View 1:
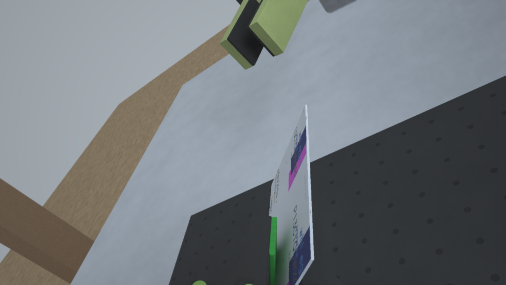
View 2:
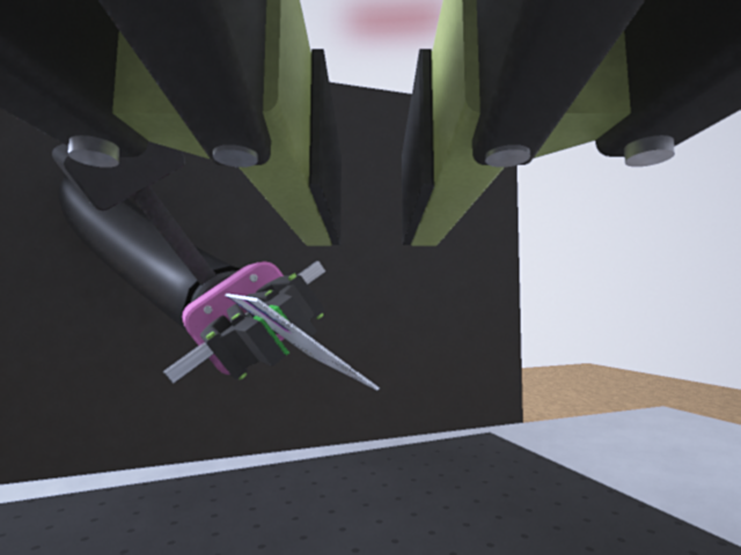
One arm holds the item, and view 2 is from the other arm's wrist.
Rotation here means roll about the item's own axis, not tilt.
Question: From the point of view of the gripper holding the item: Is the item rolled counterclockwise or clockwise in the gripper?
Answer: Clockwise
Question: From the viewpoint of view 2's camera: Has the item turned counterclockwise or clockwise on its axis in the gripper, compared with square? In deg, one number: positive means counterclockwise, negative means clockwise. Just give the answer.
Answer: 17
